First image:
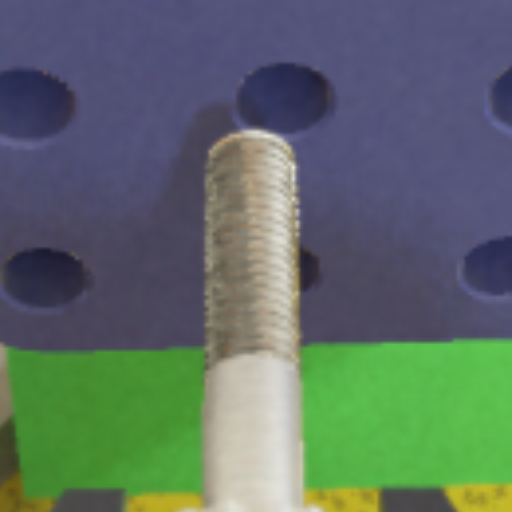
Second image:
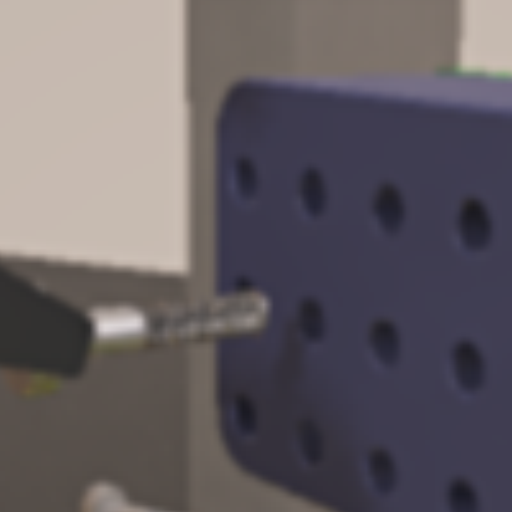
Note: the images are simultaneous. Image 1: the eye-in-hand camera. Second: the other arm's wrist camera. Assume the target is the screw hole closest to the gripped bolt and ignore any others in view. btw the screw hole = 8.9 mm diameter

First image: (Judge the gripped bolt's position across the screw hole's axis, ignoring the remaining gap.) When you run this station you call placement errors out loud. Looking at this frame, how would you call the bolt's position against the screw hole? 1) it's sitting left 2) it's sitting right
1
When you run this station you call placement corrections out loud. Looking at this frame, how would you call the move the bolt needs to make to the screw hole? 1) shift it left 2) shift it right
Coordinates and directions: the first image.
2
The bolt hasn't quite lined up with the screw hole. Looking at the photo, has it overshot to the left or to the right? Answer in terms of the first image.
It has overshot to the left.
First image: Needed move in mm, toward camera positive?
-2.2 mm
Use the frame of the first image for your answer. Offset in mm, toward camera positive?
2.2 mm
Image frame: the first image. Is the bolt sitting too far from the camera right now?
No
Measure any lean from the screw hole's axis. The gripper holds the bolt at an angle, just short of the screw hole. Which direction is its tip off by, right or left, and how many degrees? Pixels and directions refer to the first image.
Right, 3 degrees
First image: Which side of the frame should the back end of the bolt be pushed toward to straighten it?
Right
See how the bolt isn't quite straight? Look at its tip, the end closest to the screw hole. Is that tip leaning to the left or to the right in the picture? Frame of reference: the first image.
Right
